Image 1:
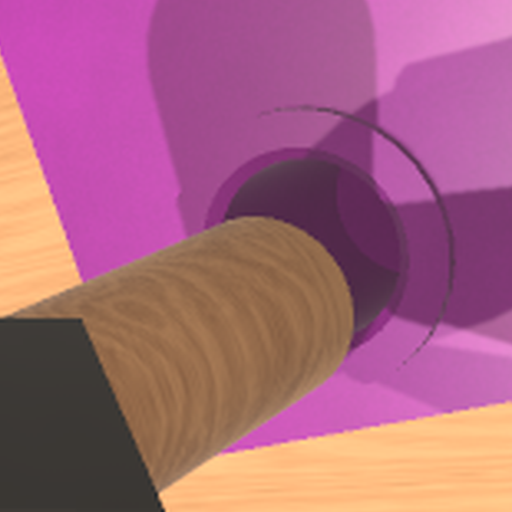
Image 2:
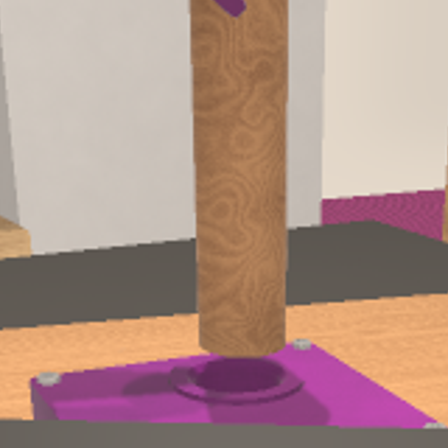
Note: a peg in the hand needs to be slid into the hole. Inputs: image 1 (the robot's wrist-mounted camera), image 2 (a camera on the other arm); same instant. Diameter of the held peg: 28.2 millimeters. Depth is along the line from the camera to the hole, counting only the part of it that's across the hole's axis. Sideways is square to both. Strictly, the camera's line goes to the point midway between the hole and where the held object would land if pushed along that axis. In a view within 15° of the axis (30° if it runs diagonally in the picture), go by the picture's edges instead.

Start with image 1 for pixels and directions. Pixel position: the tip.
[260, 309]

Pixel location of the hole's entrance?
[300, 254]

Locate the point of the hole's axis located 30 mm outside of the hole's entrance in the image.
[203, 302]

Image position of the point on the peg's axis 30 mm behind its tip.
[157, 365]

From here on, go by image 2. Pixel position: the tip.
[242, 343]

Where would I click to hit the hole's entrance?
[237, 374]

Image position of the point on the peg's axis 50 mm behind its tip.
[241, 189]

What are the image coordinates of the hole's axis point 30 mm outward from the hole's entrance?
[236, 285]

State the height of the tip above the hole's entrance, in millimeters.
8.6 mm

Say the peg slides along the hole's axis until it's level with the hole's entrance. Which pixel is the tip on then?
[242, 367]

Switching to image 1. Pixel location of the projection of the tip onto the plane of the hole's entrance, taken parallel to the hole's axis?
[286, 295]

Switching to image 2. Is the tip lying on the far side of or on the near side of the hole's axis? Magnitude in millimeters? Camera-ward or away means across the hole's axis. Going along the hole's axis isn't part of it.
far side, 6.9 mm

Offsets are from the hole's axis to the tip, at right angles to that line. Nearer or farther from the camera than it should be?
farther

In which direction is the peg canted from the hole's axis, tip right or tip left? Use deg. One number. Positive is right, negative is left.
0
